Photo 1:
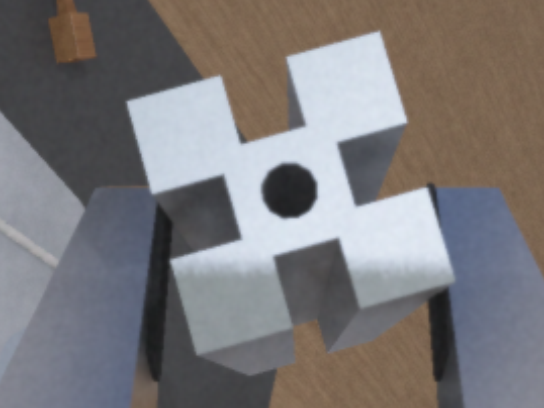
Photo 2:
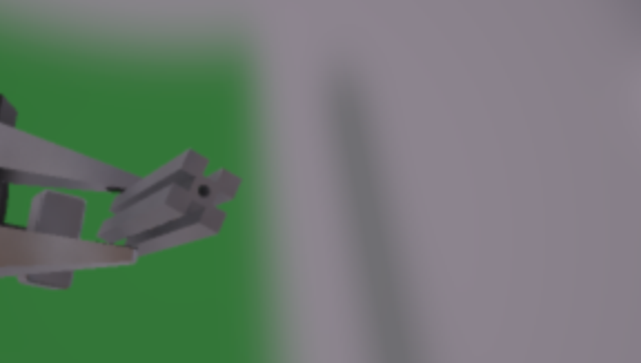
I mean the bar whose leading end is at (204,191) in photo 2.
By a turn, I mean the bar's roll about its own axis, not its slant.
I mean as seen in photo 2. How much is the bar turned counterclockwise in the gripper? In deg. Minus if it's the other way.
-16

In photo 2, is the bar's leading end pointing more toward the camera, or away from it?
toward

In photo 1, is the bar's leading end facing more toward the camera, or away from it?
away

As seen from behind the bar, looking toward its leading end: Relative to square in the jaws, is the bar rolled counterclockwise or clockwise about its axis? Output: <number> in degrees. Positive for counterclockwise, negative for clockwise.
16
